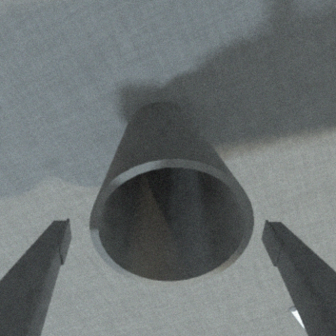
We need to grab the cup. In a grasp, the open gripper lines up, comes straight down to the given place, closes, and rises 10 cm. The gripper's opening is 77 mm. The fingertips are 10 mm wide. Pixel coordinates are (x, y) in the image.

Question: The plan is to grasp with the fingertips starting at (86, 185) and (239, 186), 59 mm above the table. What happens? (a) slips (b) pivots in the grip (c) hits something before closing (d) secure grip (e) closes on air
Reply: d
